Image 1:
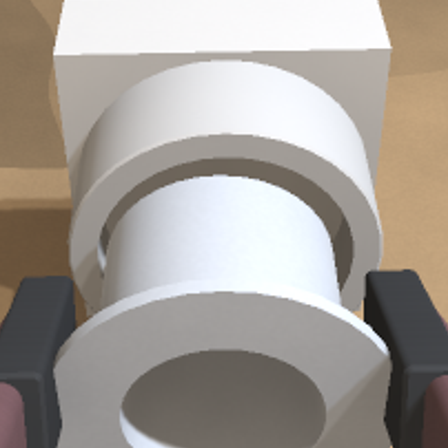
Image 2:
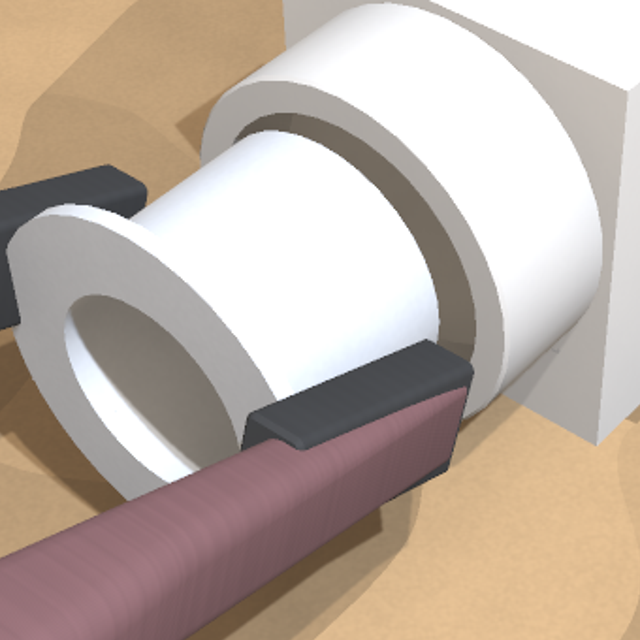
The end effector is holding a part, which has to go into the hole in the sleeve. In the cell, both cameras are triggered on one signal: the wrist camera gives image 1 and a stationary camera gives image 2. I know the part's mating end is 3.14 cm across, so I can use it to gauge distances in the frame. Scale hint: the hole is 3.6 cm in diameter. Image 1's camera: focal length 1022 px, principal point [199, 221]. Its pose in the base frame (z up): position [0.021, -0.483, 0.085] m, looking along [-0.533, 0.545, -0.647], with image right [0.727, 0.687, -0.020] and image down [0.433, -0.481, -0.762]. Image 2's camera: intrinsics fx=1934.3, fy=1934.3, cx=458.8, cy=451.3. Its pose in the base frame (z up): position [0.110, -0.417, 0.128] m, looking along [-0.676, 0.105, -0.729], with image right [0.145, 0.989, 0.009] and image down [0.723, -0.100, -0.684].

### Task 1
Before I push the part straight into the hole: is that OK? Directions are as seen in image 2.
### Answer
Yes. It's lined up and straight, so guide it straight in.
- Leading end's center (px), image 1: [219, 264]
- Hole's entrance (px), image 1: [225, 259]
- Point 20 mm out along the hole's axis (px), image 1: [229, 366]
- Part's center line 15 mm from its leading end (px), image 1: [221, 344]
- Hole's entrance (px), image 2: [346, 260]
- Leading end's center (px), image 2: [326, 260]
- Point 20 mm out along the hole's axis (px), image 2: [221, 359]
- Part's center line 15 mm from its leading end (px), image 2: [231, 334]
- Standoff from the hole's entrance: 2 mm
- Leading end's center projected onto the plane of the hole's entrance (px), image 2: [339, 249]
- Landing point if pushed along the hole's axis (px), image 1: [219, 253]
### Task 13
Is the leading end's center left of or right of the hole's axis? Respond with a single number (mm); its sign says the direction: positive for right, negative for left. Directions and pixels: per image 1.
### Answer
-1
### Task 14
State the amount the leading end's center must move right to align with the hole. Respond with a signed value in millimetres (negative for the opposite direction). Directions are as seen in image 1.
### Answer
+1
